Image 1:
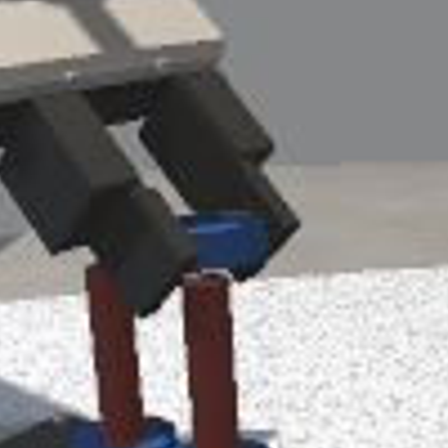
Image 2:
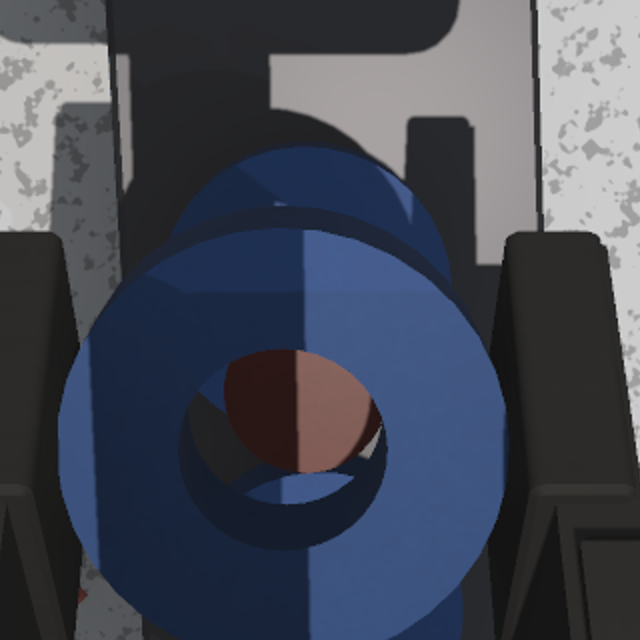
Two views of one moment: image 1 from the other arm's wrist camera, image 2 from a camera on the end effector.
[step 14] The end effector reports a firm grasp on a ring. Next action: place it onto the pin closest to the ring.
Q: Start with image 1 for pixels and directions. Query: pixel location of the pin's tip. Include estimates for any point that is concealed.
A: [204, 279]
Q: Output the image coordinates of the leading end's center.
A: [206, 259]
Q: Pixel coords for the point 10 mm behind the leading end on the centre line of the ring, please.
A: [202, 222]
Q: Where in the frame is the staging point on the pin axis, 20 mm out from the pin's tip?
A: [199, 205]
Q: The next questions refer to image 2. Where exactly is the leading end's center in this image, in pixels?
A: [285, 411]
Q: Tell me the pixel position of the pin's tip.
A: [305, 392]
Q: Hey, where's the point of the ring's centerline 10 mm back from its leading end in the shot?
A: [282, 450]
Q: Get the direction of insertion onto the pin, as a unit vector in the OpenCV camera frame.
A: [0.00, -0.12, 0.99]
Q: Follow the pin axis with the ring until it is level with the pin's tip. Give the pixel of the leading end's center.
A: [286, 397]
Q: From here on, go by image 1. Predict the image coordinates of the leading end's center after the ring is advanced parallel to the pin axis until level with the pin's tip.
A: [207, 278]
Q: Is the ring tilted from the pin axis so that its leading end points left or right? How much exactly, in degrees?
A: 2.1° right
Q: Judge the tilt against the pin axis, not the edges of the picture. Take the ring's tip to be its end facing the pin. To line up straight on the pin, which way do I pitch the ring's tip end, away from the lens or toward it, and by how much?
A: Away from the lens, 2.6°
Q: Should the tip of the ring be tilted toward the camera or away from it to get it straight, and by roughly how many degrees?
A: Away from the camera, 2.6°
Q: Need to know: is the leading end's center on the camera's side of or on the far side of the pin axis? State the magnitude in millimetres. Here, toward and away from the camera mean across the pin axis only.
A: 1.4 mm to the far side
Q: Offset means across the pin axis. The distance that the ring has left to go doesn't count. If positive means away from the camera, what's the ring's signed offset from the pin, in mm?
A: +1.4 mm
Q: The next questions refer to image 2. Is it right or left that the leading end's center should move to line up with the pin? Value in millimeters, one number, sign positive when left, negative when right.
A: -1.6
